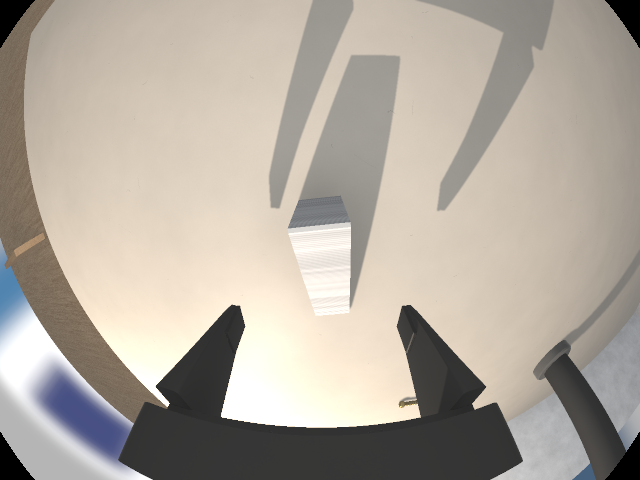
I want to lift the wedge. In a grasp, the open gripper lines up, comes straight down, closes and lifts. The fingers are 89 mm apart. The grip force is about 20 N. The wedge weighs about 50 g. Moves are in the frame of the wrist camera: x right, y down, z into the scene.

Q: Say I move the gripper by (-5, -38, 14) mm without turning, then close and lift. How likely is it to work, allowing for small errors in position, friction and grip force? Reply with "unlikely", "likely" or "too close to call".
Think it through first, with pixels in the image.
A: Open fingertips: (239, 249) and (385, 249)
Their height above the table: 10 mm
Way in: clear.
The fingers overlap it by 29 mm from their tips.
Width at the pads: 25 mm
Once gripped, the pads press on it head-on.
Weight: about 50 g
Center of mass: (325, 256), 2 mm horizontally from the middle of where it's gripped
The pads can hold that.
Answer: likely
